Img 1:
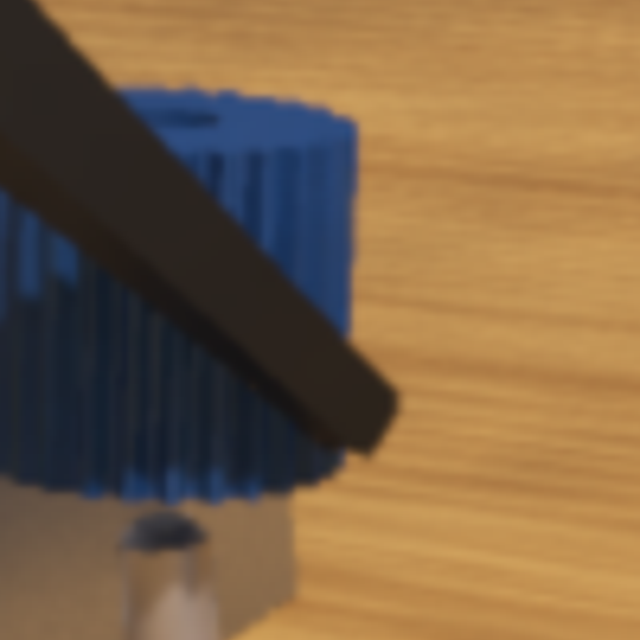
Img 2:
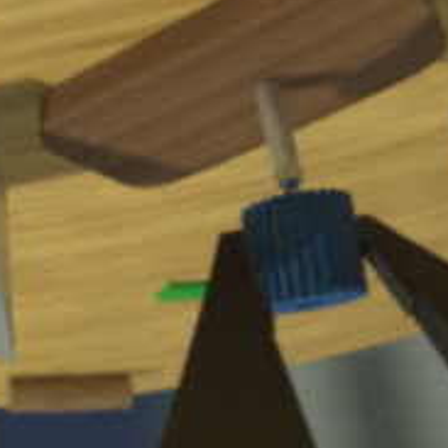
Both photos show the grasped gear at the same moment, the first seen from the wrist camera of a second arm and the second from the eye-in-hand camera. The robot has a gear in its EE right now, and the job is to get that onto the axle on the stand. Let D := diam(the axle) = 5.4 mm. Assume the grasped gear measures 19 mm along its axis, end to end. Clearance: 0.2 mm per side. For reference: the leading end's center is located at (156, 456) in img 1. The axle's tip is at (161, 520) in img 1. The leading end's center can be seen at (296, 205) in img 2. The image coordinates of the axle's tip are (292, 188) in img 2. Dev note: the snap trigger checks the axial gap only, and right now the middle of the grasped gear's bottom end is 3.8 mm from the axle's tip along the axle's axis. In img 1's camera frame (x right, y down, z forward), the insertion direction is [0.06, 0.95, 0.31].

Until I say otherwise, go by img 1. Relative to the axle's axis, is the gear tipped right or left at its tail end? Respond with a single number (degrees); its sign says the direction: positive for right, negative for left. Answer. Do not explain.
6.7
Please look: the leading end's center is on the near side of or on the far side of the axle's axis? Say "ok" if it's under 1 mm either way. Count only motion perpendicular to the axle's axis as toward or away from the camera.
ok
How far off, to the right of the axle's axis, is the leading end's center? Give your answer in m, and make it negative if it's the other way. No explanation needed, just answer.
0.000
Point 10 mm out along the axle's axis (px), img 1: (146, 349)
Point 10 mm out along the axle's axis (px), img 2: (303, 235)
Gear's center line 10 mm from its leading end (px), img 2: (304, 256)
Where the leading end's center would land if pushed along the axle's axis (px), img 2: (292, 188)
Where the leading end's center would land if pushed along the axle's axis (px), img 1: (161, 520)
